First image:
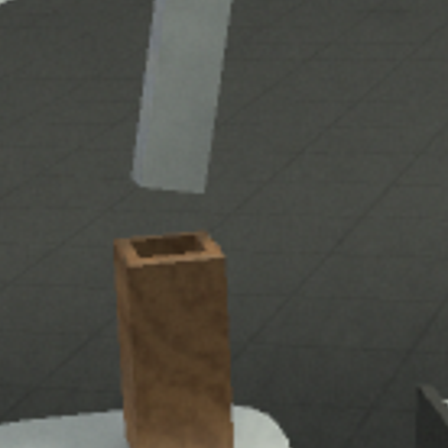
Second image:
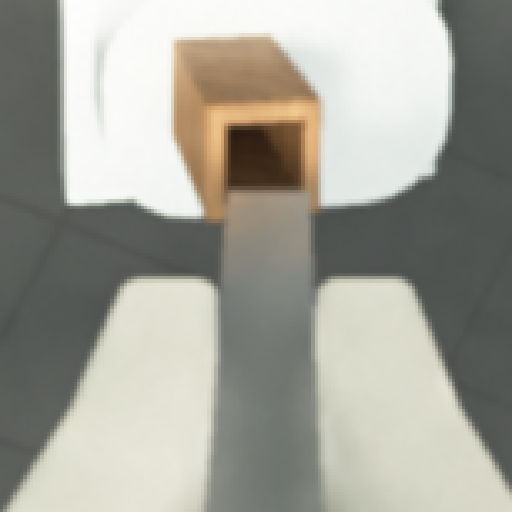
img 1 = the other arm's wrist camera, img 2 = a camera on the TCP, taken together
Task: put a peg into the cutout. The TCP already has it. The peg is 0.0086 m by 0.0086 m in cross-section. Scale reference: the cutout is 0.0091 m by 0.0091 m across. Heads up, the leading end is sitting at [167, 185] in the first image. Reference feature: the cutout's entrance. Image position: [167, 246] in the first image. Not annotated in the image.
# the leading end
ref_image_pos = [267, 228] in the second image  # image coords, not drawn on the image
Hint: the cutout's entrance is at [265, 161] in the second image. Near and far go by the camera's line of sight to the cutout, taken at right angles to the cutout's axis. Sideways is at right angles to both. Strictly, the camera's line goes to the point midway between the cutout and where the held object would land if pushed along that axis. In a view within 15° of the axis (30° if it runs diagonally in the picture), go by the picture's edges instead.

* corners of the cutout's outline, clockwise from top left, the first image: [129, 240], [195, 234], [207, 251], [139, 258]
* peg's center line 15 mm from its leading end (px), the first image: [182, 75]
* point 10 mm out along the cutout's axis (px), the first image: [163, 173]
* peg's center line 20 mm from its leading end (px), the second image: [266, 328]
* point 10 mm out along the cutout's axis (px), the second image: [283, 193]
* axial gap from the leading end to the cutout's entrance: 7.1 mm
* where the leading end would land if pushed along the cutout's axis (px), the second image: [255, 203]
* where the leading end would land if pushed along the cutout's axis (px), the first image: [170, 236]
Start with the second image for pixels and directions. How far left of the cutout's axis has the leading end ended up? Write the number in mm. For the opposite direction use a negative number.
3.1
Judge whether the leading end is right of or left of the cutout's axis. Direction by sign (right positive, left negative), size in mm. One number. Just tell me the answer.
-3.1
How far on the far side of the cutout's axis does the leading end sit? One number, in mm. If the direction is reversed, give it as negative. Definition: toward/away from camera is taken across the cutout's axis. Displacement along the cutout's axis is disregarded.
3.8
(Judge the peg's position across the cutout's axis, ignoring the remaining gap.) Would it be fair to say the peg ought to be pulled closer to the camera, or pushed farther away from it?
pulled
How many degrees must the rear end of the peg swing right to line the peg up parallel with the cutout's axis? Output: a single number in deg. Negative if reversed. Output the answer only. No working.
12
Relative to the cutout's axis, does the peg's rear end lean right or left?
left
